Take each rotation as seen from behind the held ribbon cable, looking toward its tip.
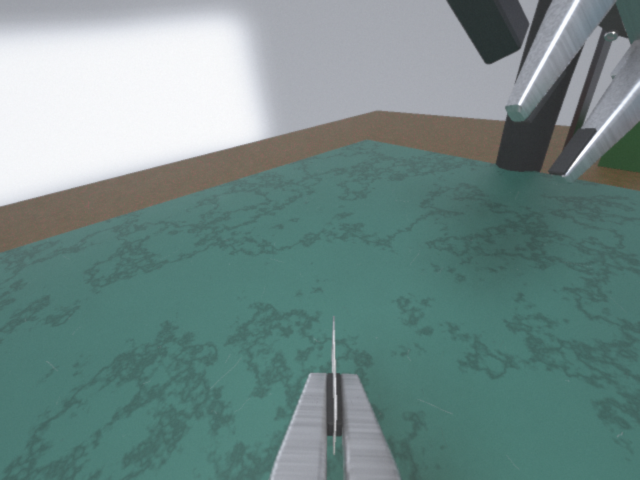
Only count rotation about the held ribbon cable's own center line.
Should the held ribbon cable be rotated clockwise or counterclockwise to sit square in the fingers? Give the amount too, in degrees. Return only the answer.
0°
